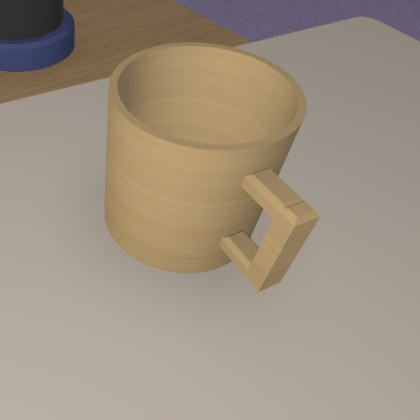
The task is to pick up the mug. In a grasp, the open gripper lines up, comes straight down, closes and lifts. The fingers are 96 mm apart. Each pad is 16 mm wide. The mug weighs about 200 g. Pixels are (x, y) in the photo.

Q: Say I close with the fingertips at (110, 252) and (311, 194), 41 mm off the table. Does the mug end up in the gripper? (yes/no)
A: yes
